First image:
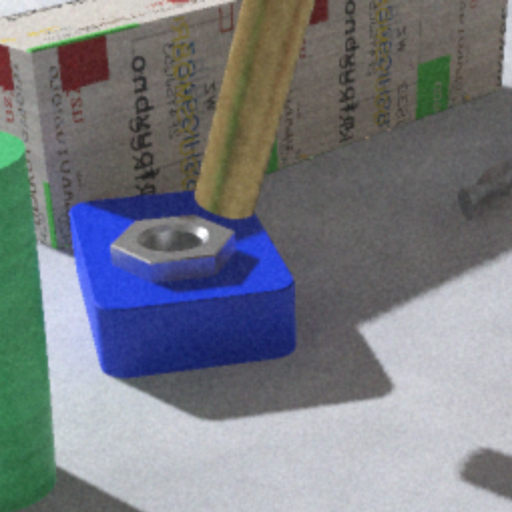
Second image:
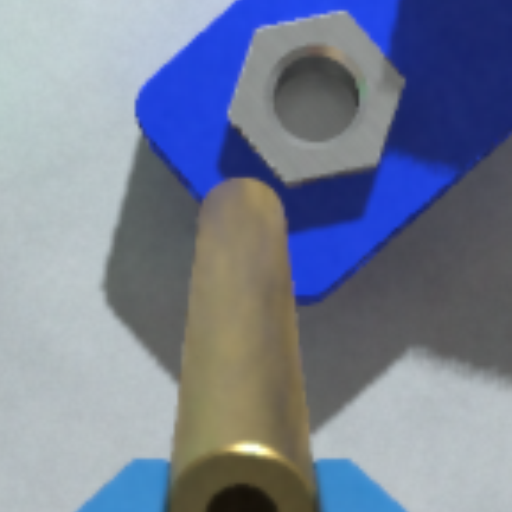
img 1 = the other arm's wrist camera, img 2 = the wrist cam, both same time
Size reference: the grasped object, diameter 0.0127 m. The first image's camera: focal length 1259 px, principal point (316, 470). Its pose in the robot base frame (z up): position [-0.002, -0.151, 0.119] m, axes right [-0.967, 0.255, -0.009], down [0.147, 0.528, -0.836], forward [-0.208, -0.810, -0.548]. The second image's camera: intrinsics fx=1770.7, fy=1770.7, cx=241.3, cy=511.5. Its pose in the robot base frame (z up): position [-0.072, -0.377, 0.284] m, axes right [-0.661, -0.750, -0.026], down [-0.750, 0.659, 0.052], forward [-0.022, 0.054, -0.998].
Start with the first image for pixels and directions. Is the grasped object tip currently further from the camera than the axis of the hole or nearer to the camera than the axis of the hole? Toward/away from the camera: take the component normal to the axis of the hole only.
nearer
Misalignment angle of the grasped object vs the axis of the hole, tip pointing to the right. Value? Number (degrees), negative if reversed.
-16
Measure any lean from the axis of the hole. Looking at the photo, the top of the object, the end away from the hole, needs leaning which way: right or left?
left
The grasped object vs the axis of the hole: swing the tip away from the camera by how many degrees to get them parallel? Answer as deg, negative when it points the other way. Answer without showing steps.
-9
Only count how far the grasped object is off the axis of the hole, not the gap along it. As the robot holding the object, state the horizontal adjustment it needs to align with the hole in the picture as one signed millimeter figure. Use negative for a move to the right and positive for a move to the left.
+11.5 mm
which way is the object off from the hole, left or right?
right
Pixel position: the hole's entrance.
(172, 237)
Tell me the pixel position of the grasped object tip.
(224, 201)
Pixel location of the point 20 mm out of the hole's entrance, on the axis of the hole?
(166, 149)
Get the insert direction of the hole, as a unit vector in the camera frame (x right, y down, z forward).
[0.01, 0.84, 0.55]
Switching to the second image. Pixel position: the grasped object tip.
(241, 221)
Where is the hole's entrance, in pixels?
(316, 97)
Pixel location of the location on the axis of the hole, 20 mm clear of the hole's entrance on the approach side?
(318, 71)
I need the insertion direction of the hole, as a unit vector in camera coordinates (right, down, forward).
[0.03, -0.05, 1.00]
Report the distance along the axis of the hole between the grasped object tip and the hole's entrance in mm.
15.6 mm
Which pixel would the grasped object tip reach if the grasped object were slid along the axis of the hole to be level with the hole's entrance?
(244, 232)
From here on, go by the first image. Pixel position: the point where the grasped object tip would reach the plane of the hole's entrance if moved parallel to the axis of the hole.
(228, 272)
